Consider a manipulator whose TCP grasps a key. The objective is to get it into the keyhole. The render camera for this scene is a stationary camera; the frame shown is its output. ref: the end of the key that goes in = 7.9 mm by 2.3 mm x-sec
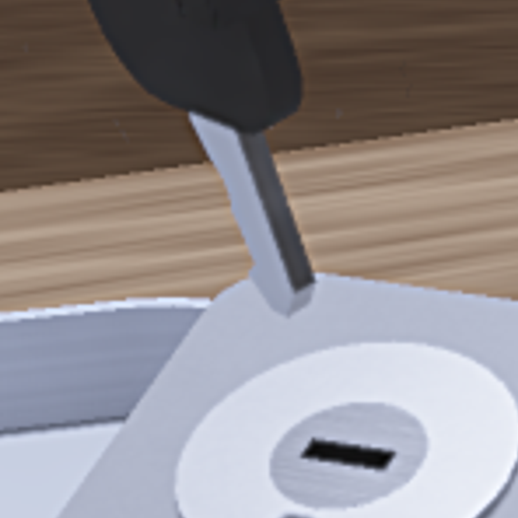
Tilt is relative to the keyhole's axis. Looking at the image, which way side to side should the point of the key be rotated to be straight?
Left
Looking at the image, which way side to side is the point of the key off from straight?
Right
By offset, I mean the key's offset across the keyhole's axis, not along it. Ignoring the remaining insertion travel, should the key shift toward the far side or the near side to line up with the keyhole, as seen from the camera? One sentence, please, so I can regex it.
It should shift toward the near side.
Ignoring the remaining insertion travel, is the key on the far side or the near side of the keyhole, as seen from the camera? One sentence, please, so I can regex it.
It is on the far side.
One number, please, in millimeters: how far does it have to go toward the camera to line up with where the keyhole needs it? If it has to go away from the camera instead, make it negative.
+1 mm
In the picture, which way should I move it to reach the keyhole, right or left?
right
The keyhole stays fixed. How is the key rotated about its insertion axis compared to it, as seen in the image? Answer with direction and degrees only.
clockwise 27.9 degrees
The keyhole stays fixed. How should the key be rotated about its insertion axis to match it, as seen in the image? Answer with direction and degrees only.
counterclockwise 27.9 degrees
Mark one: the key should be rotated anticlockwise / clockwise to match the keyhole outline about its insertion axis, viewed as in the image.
anticlockwise
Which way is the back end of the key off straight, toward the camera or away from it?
Away from the camera, by 11.4°.
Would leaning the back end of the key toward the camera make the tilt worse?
No
